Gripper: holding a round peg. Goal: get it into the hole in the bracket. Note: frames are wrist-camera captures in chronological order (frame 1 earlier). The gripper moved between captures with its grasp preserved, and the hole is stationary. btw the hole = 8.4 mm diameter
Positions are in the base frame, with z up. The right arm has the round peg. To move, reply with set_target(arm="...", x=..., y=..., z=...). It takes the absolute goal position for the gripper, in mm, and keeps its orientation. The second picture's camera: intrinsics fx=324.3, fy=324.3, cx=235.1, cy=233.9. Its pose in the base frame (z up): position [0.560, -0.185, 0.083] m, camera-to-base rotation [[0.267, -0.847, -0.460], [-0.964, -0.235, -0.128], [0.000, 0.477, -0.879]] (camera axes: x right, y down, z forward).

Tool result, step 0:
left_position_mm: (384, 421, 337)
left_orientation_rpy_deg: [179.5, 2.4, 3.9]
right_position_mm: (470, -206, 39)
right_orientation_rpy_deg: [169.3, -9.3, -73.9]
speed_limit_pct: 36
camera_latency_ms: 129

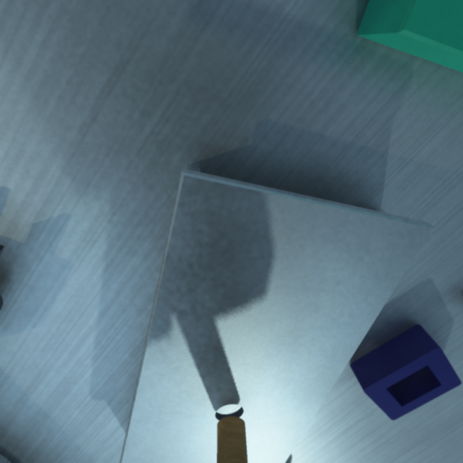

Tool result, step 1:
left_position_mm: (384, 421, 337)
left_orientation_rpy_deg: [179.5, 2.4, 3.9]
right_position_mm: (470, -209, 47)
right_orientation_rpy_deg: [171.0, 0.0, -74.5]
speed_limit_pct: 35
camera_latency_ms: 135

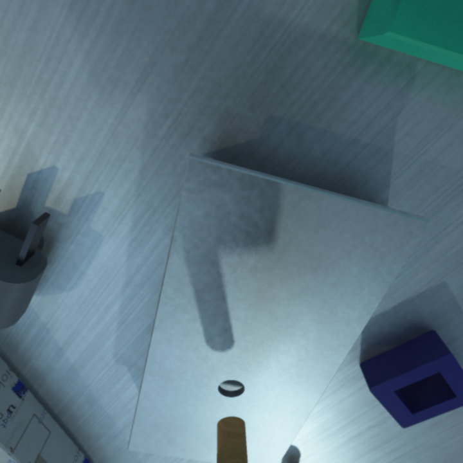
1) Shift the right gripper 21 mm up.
set_target(arm="right", x=470, y=-209, z=68)
